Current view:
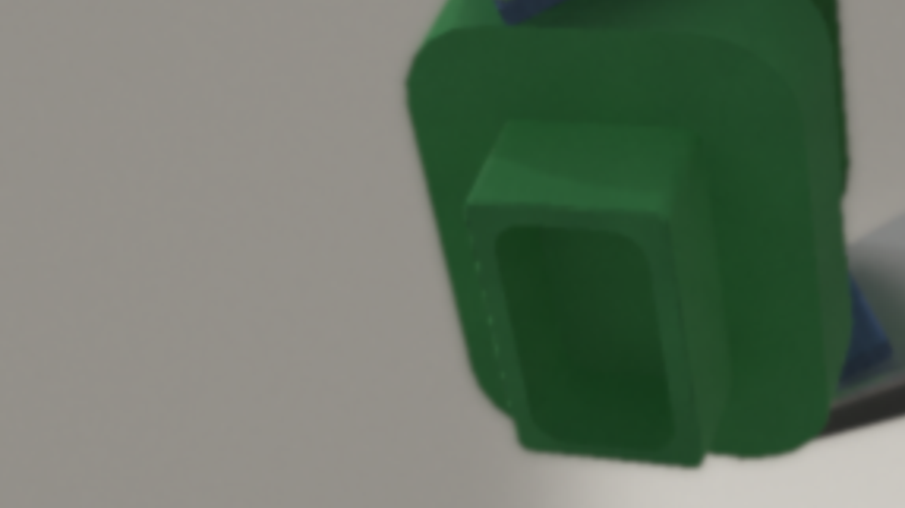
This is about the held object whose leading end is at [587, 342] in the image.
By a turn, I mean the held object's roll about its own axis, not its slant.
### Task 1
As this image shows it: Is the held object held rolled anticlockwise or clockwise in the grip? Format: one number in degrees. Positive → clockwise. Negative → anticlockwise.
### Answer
12.3

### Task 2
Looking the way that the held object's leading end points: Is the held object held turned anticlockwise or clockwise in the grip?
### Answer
Anticlockwise
